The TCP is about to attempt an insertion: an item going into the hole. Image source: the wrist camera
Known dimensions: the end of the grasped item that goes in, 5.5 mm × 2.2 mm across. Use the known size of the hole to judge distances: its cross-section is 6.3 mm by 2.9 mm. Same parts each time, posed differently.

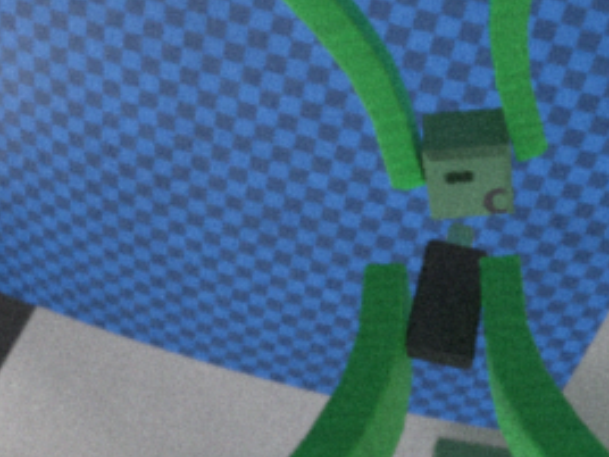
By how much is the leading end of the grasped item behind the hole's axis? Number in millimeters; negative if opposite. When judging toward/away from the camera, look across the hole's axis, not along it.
3.5
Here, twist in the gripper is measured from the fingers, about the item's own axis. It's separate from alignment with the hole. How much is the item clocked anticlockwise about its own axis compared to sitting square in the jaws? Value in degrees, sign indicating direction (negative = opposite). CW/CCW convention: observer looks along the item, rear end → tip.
-17
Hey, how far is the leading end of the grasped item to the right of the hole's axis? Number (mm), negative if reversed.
0.2

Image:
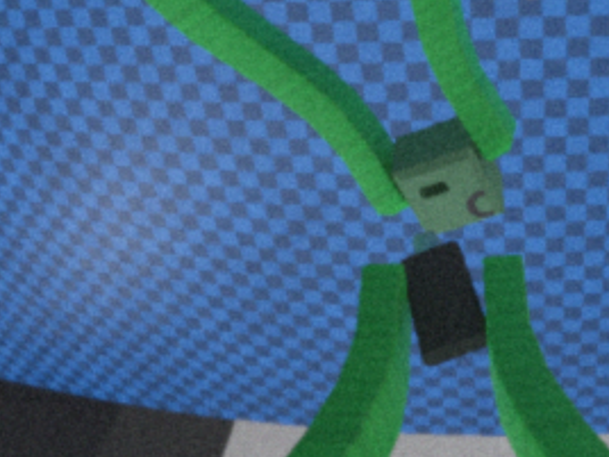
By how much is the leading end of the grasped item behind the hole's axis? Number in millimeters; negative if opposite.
2.9
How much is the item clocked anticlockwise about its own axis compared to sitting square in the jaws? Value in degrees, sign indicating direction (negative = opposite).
14
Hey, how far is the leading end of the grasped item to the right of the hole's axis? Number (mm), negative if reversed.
-1.7
